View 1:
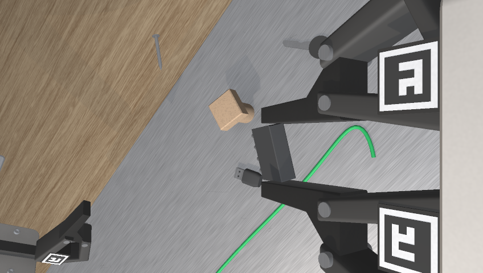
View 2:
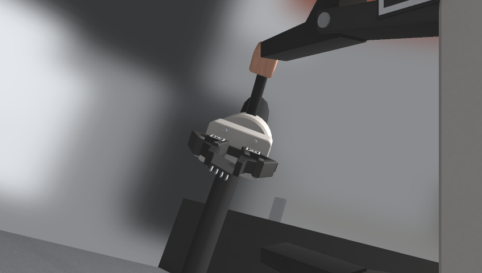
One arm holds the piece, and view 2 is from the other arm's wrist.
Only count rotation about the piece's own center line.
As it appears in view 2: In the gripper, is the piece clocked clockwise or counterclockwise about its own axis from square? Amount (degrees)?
clockwise, 13°
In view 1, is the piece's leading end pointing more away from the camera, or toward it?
away
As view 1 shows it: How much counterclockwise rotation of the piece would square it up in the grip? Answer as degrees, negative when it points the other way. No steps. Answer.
-13
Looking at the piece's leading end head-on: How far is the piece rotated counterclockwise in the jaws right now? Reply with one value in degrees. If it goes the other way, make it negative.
-13
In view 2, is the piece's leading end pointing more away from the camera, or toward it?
toward
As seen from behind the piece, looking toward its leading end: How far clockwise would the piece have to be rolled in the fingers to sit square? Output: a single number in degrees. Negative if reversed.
13
